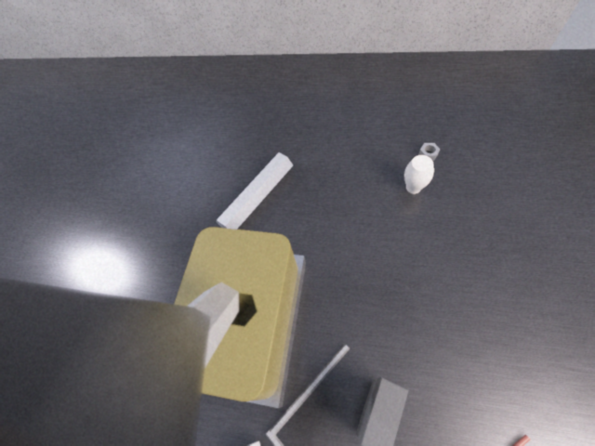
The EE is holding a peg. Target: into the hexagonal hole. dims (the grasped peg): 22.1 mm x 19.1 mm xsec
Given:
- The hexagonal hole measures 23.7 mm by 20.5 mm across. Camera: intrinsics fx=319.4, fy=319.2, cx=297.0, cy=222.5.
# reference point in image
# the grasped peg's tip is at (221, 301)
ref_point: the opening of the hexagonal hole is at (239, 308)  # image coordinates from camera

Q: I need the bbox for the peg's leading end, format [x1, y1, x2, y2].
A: [204, 283, 238, 319]
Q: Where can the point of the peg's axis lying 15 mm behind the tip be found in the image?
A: (214, 309)
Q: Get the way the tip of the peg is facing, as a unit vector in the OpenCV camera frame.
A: [-0.02, -0.01, 1.00]
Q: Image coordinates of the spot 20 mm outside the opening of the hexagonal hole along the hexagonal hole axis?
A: (230, 301)
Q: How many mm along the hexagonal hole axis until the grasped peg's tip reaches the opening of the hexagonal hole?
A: 30 mm
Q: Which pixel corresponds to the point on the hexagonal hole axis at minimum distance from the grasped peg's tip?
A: (224, 297)
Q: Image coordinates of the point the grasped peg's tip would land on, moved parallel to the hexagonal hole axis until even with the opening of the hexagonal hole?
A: (236, 312)
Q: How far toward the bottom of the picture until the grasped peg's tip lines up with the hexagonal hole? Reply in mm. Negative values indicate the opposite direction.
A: -3
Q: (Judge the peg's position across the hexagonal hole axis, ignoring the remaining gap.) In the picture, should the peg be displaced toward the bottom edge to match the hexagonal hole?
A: No
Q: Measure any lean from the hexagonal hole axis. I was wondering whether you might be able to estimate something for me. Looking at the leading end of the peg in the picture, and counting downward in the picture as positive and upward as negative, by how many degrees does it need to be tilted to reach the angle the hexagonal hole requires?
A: +28°
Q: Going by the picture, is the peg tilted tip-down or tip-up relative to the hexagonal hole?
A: tip-up
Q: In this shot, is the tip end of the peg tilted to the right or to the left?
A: It's tilted to the left.
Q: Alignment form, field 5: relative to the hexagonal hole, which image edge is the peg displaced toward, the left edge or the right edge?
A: Left edge
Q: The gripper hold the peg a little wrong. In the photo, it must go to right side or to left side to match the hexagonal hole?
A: Right side
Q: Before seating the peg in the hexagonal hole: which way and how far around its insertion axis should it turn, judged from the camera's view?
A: counterclockwise 22°
